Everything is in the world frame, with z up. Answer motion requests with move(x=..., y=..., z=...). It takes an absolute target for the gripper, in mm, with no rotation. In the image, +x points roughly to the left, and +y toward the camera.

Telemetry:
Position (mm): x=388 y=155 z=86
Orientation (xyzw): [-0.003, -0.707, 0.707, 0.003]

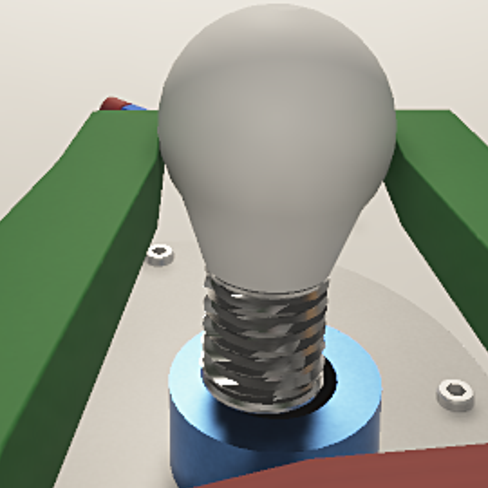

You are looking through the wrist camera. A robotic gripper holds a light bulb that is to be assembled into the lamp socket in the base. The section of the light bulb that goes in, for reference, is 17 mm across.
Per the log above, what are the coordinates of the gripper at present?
x=388 y=155 z=86

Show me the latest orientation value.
[-0.003, -0.707, 0.707, 0.003]

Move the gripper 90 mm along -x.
move(x=298, y=155, z=86)

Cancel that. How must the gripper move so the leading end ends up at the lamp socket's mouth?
move(x=386, y=152, z=84)
